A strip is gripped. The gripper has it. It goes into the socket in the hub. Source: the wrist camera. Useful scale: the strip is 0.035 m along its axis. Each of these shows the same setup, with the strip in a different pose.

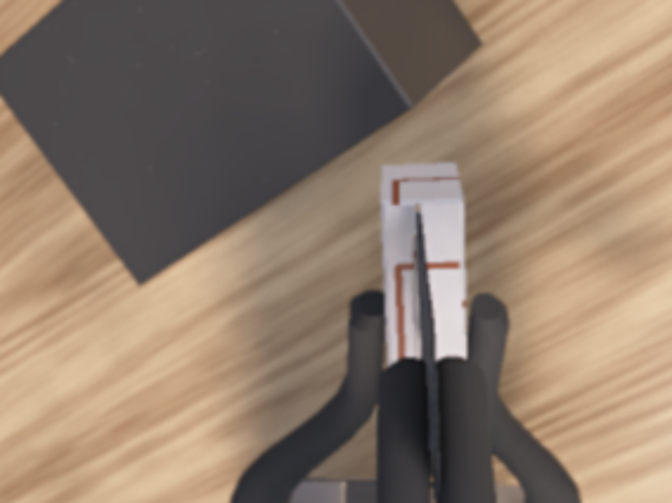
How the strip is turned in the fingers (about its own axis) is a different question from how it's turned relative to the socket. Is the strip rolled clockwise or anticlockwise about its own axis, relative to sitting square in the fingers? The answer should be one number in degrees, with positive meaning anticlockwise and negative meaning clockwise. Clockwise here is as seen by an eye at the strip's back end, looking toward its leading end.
0

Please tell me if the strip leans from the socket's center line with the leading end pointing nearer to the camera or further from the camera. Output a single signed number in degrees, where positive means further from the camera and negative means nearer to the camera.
1

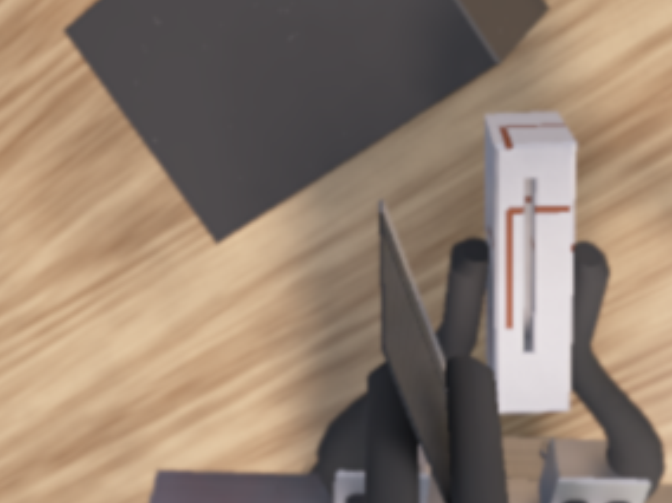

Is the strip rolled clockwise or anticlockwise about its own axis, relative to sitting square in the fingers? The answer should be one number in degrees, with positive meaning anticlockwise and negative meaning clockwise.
17

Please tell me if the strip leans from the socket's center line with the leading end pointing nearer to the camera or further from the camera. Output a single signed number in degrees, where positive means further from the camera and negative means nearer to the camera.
-3

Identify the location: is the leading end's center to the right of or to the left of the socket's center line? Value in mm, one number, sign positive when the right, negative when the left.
-16.2

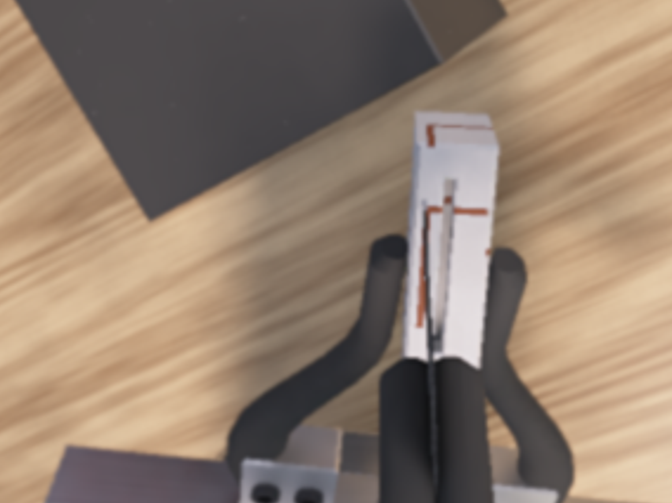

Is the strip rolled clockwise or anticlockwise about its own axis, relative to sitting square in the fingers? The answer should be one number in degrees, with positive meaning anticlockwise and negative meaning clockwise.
0

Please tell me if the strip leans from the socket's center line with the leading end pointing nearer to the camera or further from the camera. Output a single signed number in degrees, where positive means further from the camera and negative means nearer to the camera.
0

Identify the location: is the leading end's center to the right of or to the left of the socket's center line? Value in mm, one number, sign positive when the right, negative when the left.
-2.5

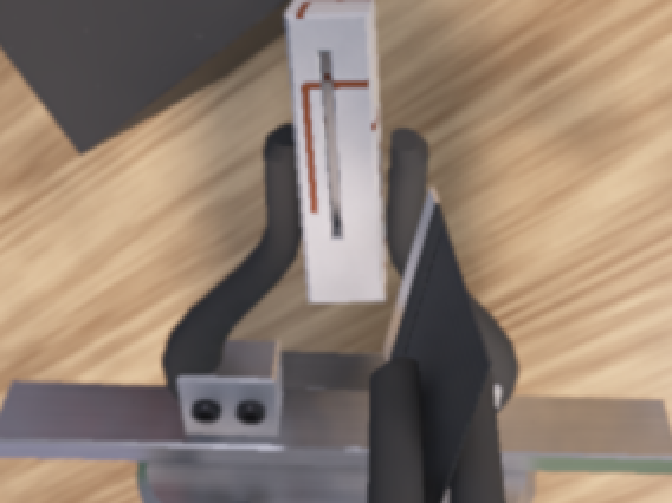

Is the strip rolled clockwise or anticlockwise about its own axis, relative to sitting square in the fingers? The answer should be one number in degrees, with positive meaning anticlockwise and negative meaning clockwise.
-16

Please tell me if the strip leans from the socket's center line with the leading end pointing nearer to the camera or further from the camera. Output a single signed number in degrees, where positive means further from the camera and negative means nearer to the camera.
-5

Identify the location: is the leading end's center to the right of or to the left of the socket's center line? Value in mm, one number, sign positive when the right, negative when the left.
11.9

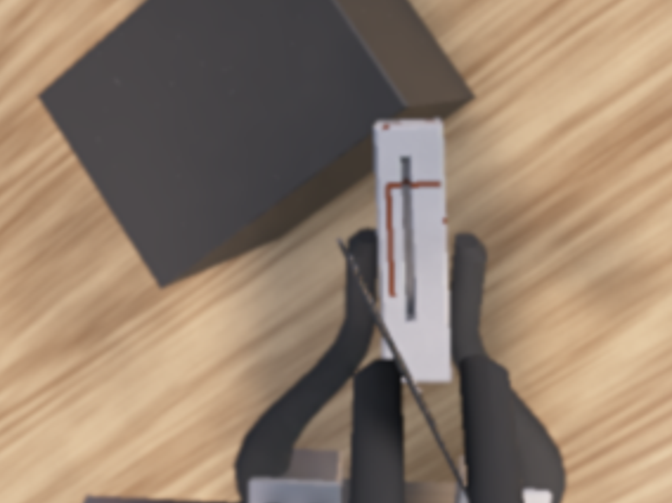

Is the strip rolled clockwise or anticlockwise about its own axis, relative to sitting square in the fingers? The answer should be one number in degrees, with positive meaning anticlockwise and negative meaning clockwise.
24

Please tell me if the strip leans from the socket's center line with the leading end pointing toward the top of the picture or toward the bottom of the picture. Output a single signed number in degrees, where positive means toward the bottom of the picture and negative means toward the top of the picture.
1

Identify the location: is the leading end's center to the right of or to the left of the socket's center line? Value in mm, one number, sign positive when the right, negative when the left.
-3.5

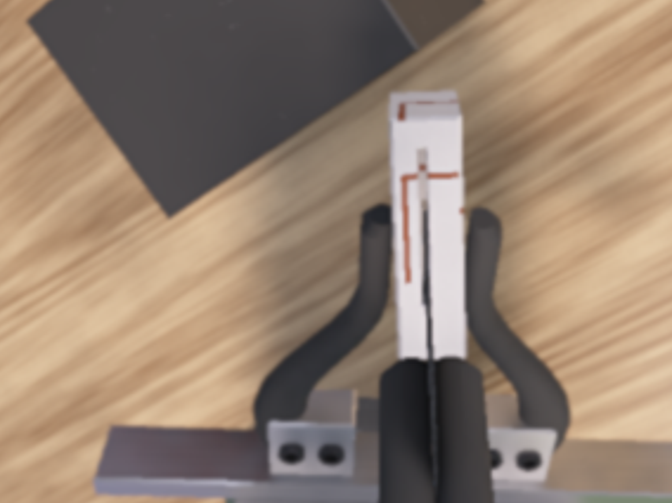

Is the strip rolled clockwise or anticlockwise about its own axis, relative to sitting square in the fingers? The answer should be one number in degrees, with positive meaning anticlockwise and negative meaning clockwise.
0

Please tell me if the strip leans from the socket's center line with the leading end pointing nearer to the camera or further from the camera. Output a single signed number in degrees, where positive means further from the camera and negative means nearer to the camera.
0

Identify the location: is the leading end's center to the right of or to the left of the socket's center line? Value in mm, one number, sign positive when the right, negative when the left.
0.0

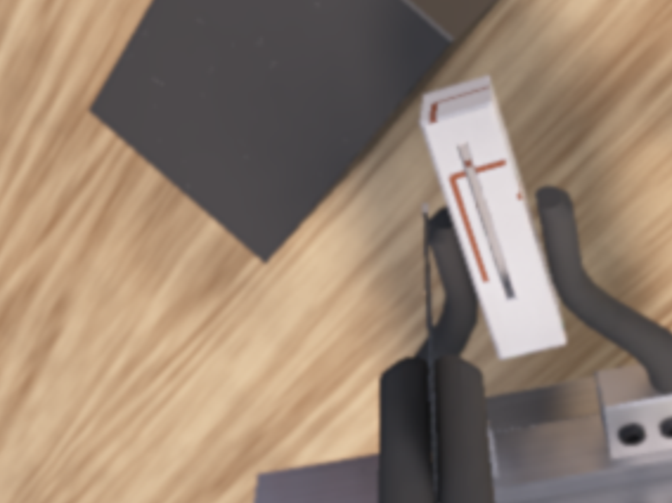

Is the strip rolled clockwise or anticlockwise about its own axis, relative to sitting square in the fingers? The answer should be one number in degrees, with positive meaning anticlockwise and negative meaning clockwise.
0

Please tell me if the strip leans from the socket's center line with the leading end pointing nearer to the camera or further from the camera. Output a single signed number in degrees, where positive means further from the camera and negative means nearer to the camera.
3

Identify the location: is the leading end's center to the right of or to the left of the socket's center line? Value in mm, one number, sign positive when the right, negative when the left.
-8.4
